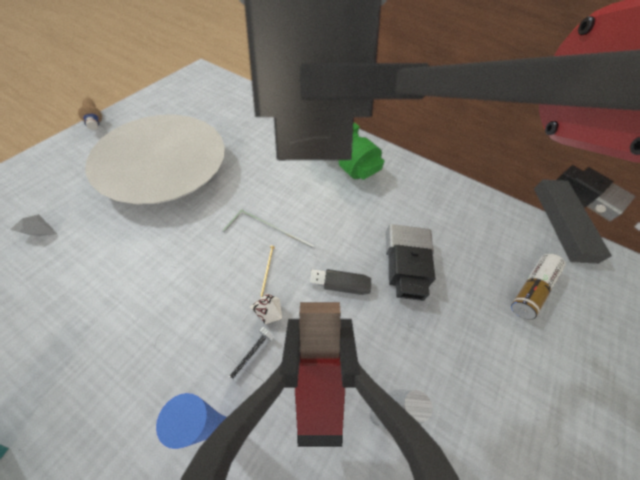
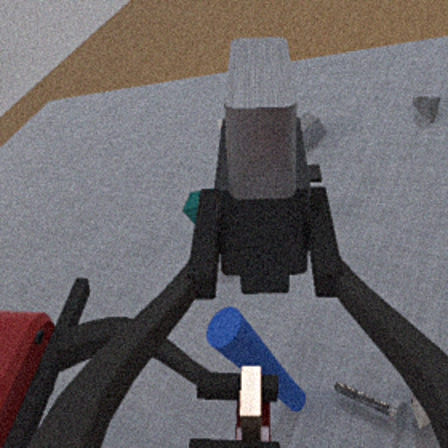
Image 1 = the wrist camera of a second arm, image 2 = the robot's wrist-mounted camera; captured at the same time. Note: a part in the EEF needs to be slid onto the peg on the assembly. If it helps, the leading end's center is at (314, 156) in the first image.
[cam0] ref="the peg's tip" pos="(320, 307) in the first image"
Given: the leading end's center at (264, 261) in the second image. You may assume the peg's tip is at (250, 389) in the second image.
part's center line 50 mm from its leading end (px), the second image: (260, 114)
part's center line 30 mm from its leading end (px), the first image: (313, 45)
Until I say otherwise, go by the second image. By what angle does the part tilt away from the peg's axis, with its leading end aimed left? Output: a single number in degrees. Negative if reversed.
0
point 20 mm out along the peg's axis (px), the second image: (248, 351)
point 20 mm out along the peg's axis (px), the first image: (320, 264)
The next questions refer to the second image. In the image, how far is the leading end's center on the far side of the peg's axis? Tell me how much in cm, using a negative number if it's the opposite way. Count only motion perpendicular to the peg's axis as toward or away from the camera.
0.16
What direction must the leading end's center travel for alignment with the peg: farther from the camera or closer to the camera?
closer
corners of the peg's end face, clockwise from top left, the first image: (300, 302), (339, 302), (340, 313), (299, 313)
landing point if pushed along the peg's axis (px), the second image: (267, 384)
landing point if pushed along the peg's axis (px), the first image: (315, 298)
